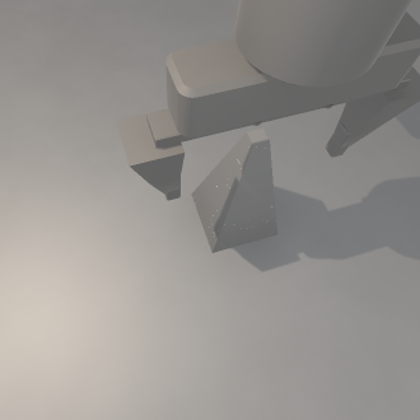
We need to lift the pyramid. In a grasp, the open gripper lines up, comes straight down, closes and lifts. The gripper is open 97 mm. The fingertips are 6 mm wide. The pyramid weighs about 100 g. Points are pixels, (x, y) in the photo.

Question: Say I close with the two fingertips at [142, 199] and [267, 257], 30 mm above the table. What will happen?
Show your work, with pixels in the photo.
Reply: Way in: clear.
Between the pads: nothing. They close 4 mm to the side of it.
Answer: The fingers miss it, and close on air.
